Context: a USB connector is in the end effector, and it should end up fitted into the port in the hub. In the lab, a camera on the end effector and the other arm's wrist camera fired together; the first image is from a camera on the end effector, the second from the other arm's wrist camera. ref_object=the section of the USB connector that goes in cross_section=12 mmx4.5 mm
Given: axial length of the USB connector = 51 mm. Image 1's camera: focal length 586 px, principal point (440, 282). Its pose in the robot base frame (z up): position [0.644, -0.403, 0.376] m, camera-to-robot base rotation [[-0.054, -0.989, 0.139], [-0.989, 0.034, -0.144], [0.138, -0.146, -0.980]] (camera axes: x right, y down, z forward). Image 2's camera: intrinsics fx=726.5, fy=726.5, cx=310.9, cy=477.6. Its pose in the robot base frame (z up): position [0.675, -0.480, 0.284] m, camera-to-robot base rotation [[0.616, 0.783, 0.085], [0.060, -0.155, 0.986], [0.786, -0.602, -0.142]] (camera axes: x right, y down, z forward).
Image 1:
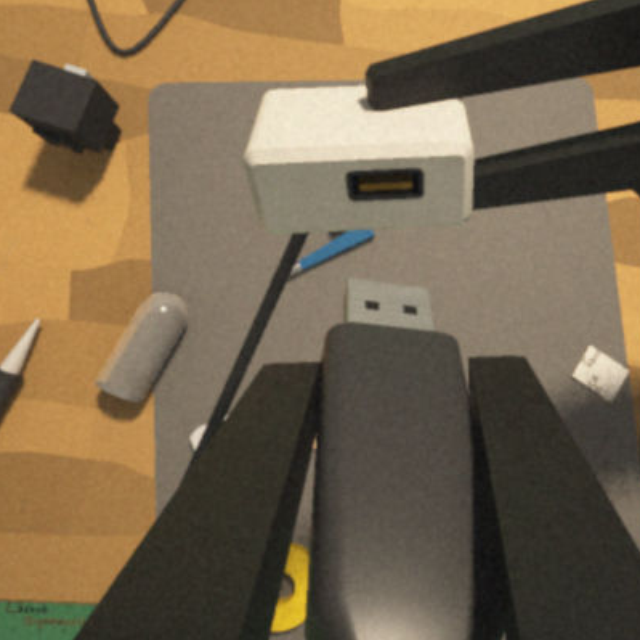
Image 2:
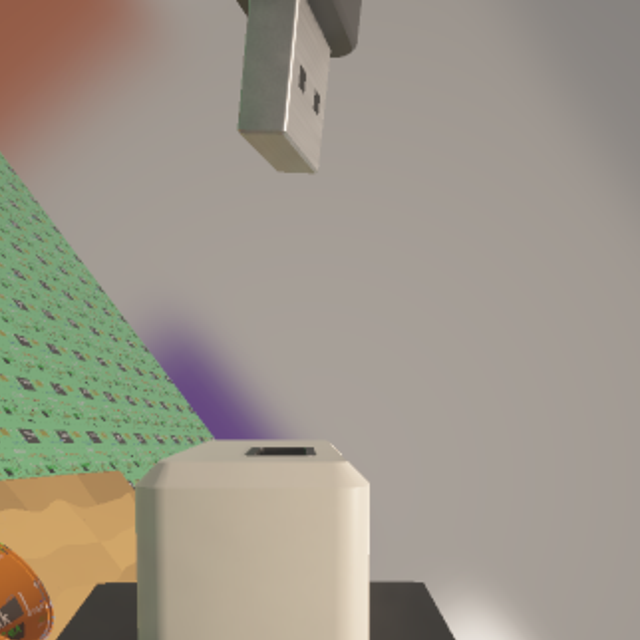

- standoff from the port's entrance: 0.0280 m
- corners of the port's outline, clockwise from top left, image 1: (349, 175), (419, 172), (420, 194), (352, 197)
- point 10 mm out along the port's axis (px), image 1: (385, 218)
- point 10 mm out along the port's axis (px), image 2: (281, 348)
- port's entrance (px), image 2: (281, 451)

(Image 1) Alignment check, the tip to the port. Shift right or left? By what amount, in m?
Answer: 0.0000 m
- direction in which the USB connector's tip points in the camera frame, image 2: [-0.11, 0.98, 0.14]
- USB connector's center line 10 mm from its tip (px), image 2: (291, 42)
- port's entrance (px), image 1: (385, 184)

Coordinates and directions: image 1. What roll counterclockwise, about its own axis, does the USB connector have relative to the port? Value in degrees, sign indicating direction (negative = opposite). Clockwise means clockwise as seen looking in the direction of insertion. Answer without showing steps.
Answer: -15.6

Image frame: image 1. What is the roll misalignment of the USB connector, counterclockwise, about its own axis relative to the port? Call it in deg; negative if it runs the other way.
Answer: -15.6

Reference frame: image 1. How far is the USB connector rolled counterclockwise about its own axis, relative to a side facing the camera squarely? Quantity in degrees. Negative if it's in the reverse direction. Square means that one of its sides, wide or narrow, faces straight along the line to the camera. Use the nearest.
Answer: -14.4
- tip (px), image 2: (280, 155)
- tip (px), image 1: (386, 294)
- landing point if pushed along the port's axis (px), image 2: (280, 451)
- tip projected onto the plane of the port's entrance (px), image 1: (385, 185)

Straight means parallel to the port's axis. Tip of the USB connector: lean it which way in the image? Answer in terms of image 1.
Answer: Right

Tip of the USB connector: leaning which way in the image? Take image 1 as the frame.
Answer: Left

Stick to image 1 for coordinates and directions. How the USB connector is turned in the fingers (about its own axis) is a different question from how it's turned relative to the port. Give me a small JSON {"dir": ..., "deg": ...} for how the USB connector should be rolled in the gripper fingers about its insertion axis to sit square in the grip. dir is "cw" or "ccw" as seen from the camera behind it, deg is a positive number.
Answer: {"dir": "ccw", "deg": 14.6}

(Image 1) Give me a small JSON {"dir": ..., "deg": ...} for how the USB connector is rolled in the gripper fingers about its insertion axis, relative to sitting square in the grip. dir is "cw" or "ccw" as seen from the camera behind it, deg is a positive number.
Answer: {"dir": "cw", "deg": 14.6}
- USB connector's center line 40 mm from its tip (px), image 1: (404, 562)

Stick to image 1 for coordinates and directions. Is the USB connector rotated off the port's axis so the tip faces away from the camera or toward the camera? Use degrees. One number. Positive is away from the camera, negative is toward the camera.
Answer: 6.1

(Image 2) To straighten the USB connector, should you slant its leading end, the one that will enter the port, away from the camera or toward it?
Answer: toward

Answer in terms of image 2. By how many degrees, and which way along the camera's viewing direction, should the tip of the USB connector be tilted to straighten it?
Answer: 2.8° toward the camera
